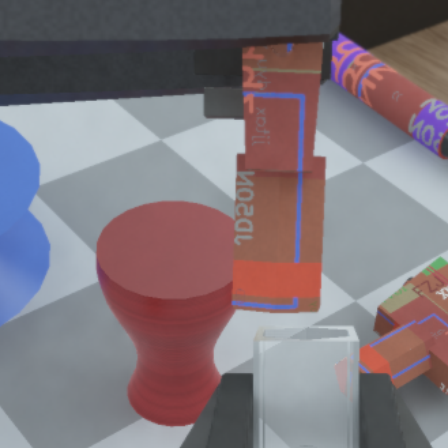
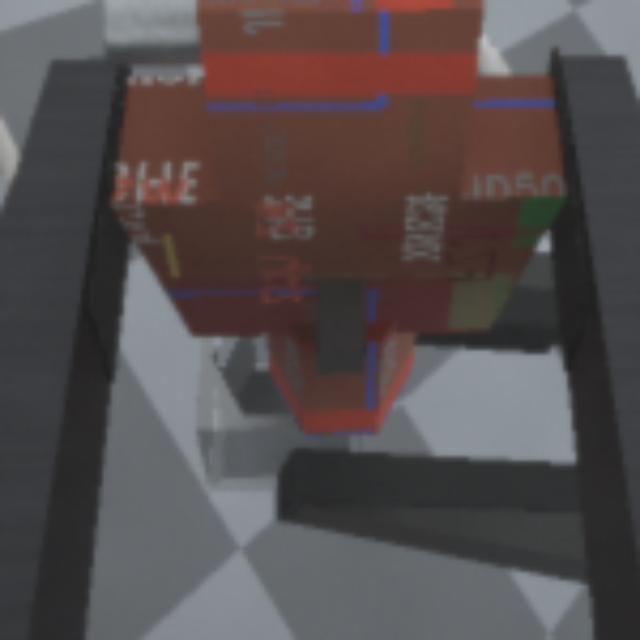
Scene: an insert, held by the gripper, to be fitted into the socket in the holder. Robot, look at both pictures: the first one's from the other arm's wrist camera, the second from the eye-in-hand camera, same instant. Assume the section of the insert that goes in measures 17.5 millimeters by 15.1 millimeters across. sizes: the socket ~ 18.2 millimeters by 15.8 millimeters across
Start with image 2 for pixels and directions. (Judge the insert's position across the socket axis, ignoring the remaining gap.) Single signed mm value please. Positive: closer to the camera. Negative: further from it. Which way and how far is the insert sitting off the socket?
6
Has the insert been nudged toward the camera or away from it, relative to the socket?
Toward it
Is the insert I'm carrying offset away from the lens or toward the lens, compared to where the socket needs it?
It's offset toward the lens.
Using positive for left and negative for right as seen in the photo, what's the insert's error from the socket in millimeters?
-7 mm
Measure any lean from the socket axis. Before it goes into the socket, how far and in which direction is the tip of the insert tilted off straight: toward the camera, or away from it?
2° toward the camera
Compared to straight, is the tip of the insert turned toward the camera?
Yes
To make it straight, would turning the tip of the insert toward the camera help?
No
